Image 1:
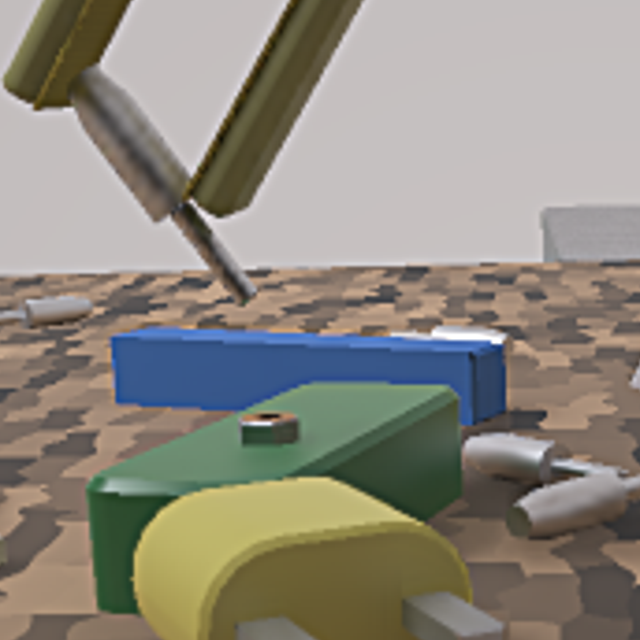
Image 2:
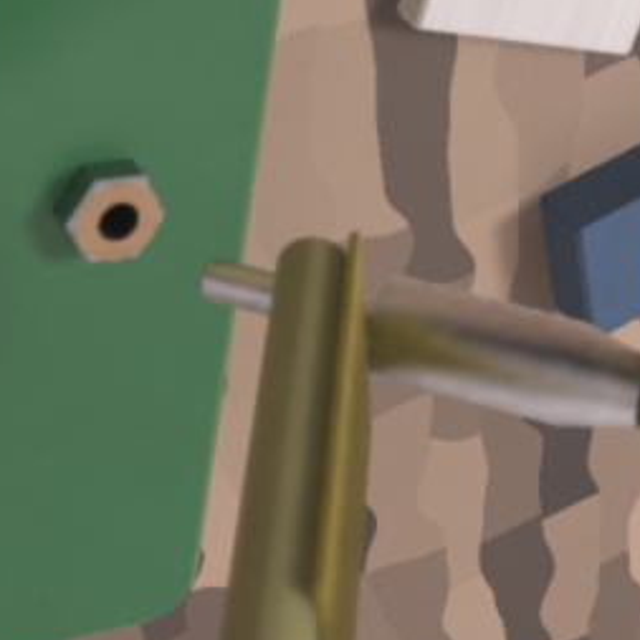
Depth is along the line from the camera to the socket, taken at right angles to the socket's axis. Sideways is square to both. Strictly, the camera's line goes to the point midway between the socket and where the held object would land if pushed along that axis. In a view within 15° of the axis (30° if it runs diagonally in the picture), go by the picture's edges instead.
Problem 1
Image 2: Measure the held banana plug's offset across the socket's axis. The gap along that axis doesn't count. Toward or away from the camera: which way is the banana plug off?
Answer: Toward the camera

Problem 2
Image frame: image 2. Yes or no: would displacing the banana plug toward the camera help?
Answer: No

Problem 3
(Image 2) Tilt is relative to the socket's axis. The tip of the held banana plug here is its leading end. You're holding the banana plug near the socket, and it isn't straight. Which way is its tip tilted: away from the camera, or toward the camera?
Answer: toward

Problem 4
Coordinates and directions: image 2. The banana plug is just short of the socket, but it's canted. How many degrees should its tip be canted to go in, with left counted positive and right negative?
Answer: -30°

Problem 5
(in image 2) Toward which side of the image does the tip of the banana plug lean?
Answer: Left

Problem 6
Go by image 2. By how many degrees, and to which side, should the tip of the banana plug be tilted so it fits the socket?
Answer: 30° to the right
